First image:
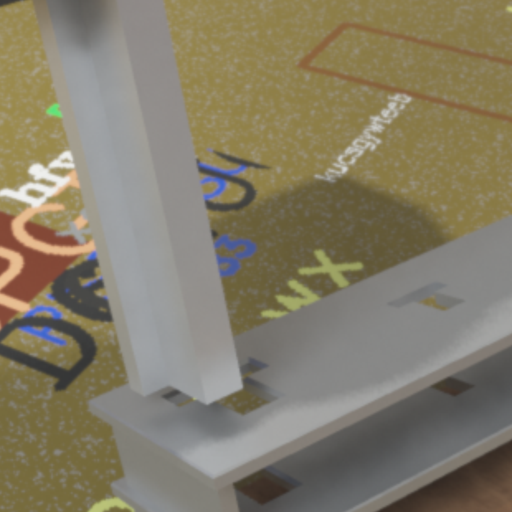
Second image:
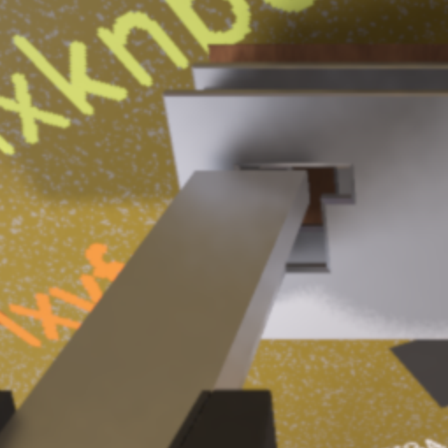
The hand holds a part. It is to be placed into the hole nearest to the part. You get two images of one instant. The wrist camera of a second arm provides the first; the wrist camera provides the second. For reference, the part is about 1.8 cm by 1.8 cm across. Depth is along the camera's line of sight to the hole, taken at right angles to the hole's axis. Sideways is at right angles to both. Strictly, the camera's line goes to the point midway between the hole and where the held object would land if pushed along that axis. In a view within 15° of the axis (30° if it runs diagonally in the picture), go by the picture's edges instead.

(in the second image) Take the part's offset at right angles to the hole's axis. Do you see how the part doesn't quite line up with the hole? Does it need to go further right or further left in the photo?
It needs to go further right.
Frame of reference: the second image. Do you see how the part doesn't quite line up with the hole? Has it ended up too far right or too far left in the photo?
It's ended up too far left.
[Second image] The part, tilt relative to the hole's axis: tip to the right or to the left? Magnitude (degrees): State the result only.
0 degrees
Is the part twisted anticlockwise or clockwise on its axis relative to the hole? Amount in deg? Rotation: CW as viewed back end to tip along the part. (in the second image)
0 degrees
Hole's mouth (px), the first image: [234, 390]
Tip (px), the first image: [197, 382]
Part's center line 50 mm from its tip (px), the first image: [134, 100]
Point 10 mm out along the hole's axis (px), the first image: [223, 339]
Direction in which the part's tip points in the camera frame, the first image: [0.21, 0.87, 0.45]
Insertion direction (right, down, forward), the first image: [0.21, 0.87, 0.45]
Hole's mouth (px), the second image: [299, 220]
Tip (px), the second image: [257, 222]
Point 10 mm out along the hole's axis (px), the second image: [289, 243]
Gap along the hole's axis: 3.8 mm
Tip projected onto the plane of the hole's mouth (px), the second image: [262, 214]
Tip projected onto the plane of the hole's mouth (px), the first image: [202, 401]
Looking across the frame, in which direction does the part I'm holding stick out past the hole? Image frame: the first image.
To the left.
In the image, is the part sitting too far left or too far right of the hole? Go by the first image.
Left
